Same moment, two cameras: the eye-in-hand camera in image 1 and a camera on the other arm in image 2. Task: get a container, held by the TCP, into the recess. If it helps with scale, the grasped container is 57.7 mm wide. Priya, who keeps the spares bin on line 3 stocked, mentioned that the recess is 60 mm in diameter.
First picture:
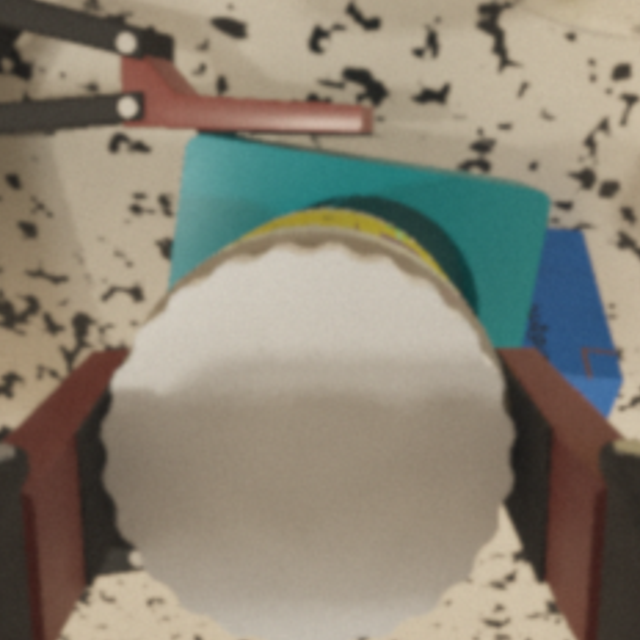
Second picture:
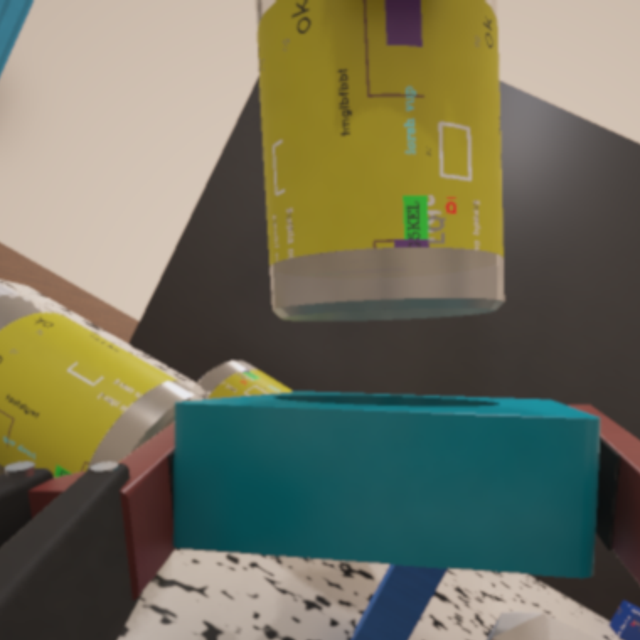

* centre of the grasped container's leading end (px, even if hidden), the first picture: (328, 337)
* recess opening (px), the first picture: (357, 317)
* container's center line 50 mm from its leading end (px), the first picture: (319, 384)
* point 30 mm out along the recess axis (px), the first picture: (363, 347)
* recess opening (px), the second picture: (387, 399)
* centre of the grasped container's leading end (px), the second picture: (388, 315)
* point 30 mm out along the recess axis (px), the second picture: (390, 286)
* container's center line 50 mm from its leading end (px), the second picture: (380, 110)
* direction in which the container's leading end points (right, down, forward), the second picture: [0.04, 0.99, 0.10]
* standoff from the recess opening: 22 mm
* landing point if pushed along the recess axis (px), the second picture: (386, 401)
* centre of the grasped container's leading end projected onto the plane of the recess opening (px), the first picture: (326, 317)
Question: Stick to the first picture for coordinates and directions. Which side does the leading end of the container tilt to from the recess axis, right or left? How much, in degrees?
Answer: right, 3°
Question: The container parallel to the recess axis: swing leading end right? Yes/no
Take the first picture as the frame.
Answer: no
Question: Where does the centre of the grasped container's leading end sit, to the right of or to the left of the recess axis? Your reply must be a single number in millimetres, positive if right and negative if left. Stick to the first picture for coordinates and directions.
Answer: -7
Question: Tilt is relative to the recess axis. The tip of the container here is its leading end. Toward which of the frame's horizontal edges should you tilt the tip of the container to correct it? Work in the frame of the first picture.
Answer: Toward the top edge
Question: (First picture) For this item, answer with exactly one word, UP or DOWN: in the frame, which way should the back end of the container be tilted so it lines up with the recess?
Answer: DOWN
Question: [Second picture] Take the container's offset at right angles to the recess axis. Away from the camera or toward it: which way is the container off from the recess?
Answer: toward
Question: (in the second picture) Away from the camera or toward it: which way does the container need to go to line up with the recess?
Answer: away
